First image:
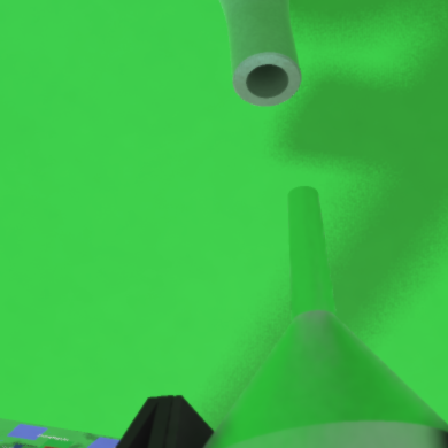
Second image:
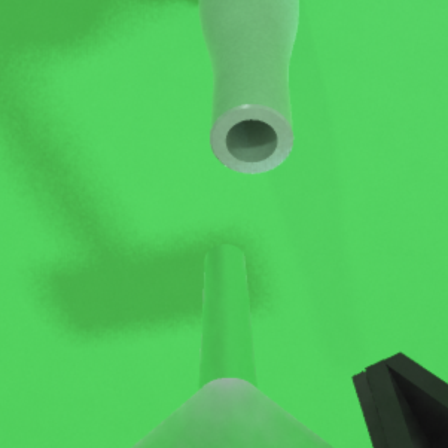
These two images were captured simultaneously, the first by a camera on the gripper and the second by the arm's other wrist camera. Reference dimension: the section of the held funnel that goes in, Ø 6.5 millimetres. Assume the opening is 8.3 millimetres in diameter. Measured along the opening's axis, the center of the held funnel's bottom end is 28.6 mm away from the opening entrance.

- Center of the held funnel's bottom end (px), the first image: (303, 196)
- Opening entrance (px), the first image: (267, 81)
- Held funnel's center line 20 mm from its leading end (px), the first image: (312, 301)
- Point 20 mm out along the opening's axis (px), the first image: (278, 153)
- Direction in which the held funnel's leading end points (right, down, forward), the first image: [-0.10, -0.73, 0.67]
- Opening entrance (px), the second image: (251, 141)
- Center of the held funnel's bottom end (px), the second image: (224, 259)
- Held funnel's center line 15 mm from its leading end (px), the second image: (227, 342)
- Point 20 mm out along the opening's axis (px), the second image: (252, 223)
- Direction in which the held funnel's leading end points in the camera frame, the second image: [0.09, -0.50, 0.86]
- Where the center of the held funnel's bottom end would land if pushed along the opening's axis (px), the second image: (229, 136)
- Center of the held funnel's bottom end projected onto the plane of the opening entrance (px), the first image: (284, 87)
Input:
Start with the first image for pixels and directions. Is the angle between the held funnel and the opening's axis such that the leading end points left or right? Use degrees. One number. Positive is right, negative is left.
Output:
3.5
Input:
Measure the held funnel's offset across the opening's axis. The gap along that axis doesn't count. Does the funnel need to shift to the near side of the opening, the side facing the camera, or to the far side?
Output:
near
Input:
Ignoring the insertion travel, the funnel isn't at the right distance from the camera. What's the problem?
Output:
It's too far from the camera.
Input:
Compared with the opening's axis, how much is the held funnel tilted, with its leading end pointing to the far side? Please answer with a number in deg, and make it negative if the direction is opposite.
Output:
-1.8
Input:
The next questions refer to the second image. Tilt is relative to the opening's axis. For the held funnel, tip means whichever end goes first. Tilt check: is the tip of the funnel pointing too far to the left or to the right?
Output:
left
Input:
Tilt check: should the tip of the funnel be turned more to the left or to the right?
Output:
right
